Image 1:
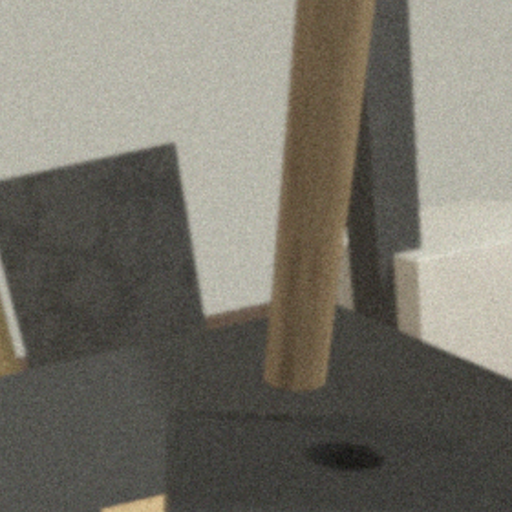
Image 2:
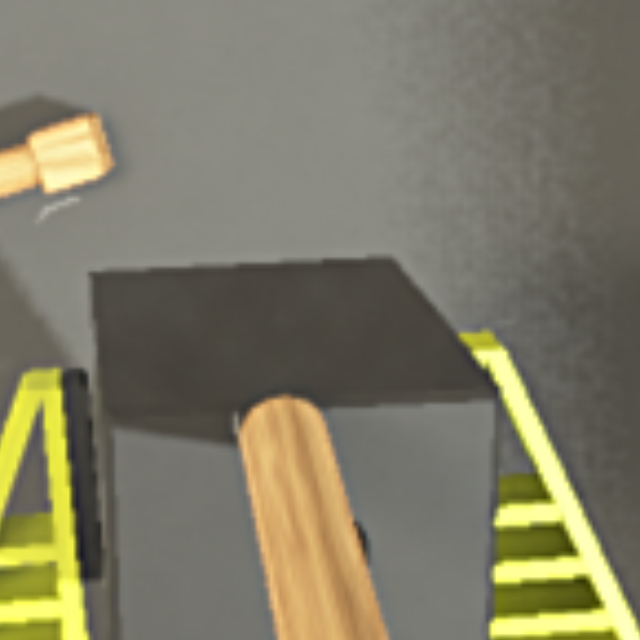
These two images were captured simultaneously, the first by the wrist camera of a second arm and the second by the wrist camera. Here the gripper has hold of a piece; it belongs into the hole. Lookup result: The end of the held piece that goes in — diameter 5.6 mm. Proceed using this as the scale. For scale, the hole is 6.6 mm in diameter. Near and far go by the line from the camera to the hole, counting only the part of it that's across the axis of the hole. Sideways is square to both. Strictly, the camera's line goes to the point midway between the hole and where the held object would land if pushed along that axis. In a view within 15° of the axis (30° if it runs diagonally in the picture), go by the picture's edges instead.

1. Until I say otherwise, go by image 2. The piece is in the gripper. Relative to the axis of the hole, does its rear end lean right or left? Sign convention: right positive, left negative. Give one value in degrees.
-3
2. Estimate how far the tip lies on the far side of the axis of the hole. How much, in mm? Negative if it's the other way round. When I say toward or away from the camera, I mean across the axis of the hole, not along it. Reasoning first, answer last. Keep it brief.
Image 2: tip at (283, 436), hole at (322, 554)
Image 1: tip at (294, 378), hole at (344, 456)
Let g be the gap along the axis, d the offset away from image 2's camera, and s the offset to the right in image 2
s ≈ 0.4 mm
In image 2 it looks -8.2 mm out along the axis: 0.38 g + 0.92 d = -8.2
In image 1 it looks 6.6 mm out along the axis: 0.94 g - 0.29 d + 0.2 s = 6.6
Solving: g = 3.7 mm, d = -10.4 mm
Answer: -10.4
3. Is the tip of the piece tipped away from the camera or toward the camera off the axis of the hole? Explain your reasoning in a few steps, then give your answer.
If it were straight, the piece would be seen about 19° from end-on
It's seen about 26° from end-on
Its rear end leans 26 - 19 = 7° away from the camera, so its tip points toward the camera
Answer: toward
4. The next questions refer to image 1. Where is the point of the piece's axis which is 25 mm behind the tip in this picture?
(327, 70)
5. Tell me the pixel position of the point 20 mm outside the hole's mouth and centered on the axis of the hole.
(379, 198)
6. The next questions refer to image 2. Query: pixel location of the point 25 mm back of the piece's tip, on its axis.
(330, 631)
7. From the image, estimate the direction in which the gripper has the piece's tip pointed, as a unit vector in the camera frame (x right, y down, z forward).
[0.03, -0.48, 0.88]
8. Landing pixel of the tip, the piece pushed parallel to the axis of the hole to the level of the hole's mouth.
(276, 419)
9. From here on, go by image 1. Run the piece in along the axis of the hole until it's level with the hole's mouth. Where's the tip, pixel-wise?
(290, 416)
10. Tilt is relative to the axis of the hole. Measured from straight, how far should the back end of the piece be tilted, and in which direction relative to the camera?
8°, away from the camera
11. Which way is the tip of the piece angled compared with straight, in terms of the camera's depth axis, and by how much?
Away from the camera, 8°
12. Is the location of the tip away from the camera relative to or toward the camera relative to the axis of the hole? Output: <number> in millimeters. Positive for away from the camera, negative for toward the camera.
9.2
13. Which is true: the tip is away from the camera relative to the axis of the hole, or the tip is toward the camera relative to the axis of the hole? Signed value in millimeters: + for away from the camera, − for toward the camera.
9.2
